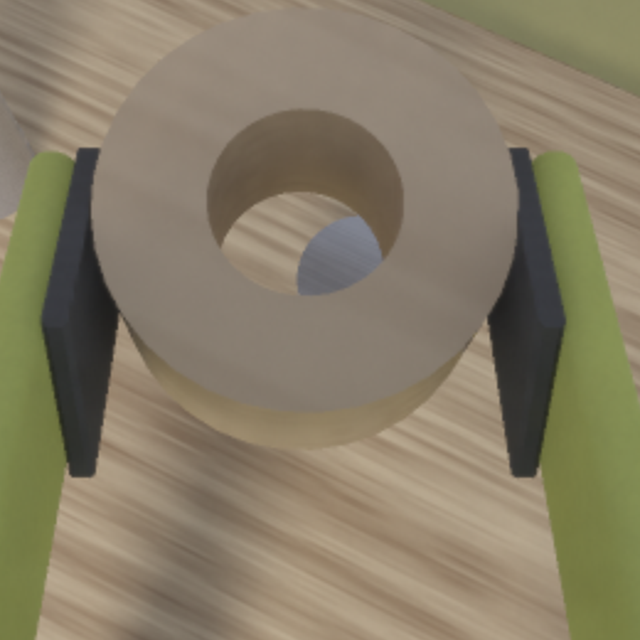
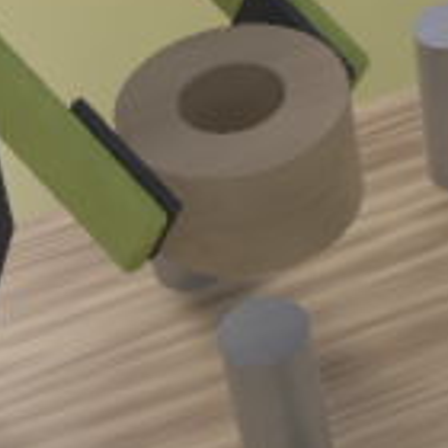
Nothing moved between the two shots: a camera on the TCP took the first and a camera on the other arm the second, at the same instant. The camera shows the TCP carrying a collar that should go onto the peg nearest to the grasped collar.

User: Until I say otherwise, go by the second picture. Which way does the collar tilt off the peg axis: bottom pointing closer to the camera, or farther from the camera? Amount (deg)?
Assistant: Farther, 1°
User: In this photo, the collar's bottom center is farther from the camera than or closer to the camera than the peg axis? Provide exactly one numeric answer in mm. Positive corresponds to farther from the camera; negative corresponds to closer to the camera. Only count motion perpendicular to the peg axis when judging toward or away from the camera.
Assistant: 8.1
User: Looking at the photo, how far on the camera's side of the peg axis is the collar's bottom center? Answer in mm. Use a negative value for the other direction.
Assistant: -8.1
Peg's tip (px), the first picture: (363, 279)
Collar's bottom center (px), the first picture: (300, 270)
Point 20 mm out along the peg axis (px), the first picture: (372, 225)
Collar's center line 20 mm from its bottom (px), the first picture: (305, 202)
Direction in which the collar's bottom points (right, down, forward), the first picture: [-0.02, 0.29, 0.96]
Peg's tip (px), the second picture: (263, 331)
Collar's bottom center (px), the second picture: (253, 198)
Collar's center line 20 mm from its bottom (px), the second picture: (231, 99)
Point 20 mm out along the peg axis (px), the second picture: (244, 241)
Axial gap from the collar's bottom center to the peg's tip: 20.9 mm
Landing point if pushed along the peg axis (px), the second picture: (272, 292)
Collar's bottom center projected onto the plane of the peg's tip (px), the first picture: (300, 321)
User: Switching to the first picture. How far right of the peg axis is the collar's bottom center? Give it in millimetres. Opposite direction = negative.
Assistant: -7.1
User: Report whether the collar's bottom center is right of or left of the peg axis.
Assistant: Left
